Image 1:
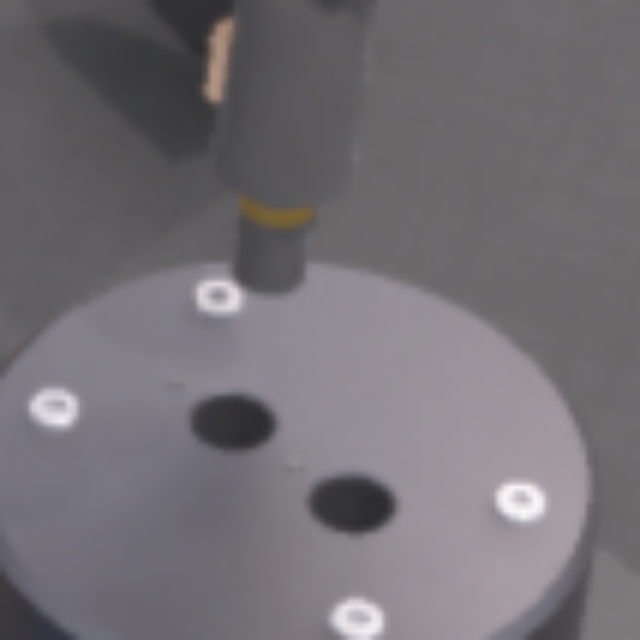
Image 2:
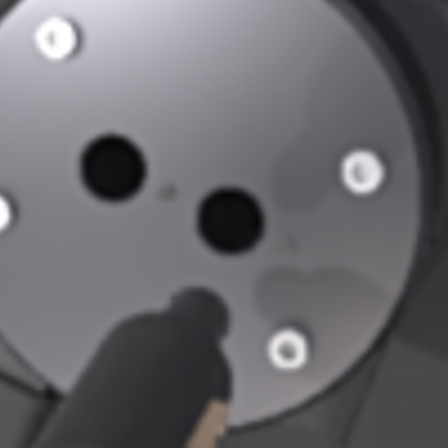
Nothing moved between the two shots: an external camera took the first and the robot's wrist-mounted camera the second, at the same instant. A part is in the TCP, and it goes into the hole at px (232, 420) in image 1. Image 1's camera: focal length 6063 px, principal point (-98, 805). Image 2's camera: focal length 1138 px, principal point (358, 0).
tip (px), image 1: (267, 275)
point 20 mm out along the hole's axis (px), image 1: (247, 263)
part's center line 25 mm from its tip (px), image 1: (299, 50)
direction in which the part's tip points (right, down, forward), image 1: [-0.08, 0.77, 0.63]
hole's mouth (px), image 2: (230, 221)
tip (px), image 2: (198, 315)
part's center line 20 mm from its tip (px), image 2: (136, 423)
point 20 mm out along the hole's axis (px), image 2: (178, 274)
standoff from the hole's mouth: 13 mm
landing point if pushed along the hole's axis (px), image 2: (230, 277)
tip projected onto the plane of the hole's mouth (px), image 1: (257, 377)
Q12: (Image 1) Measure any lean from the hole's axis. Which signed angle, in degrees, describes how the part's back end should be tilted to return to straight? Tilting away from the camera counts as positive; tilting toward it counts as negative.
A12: -7.7°
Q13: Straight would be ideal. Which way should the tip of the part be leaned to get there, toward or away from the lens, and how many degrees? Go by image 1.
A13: Away from the lens, 7.7°
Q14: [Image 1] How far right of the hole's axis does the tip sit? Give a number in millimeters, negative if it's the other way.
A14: +2
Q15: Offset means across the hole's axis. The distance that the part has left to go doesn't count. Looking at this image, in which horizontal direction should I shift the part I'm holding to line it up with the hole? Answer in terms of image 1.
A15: To the left.
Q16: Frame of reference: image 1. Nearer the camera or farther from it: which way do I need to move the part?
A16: Nearer the camera.
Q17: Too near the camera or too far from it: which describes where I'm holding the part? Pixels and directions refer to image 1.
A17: Too far from it.
